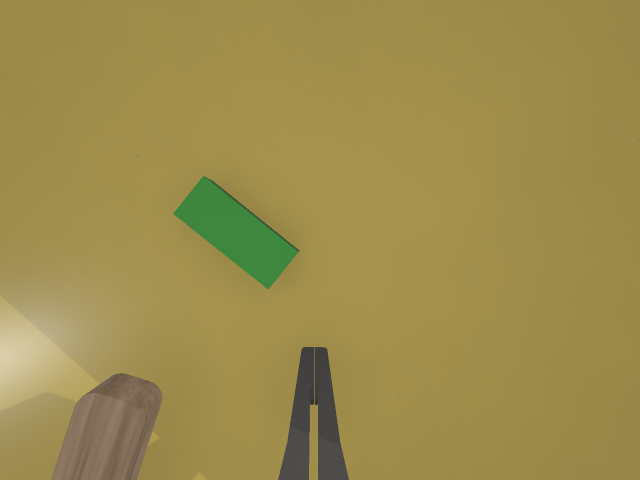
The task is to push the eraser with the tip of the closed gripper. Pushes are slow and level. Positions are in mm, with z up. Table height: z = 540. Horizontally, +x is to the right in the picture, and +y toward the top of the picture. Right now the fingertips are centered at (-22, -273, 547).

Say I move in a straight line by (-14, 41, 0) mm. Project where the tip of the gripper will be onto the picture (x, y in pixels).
(283, 261)

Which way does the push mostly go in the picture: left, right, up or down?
up

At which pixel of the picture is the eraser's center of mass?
(239, 233)

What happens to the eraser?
It slides, and turns counterclockwise by about 5° (seen from above).
